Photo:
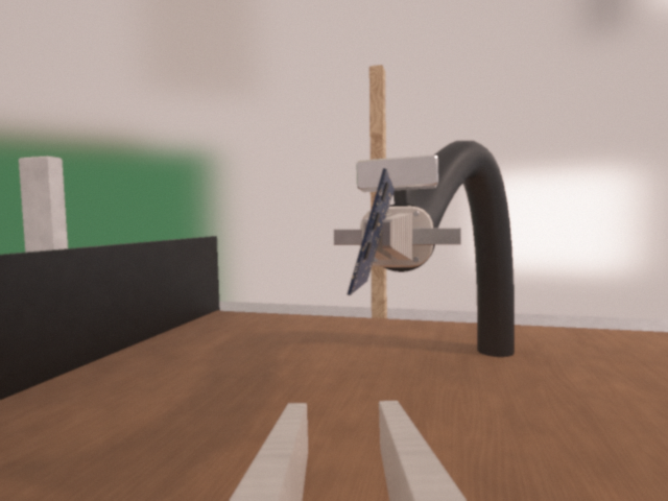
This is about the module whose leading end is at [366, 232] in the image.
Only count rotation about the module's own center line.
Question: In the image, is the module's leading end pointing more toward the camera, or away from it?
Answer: toward

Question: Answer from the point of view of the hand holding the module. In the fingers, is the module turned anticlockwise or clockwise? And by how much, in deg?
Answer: anticlockwise, 16 deg

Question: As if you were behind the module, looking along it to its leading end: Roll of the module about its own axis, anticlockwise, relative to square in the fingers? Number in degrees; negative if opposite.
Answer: 16

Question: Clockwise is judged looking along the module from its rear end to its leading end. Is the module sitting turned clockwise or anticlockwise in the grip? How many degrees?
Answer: anticlockwise, 16 deg
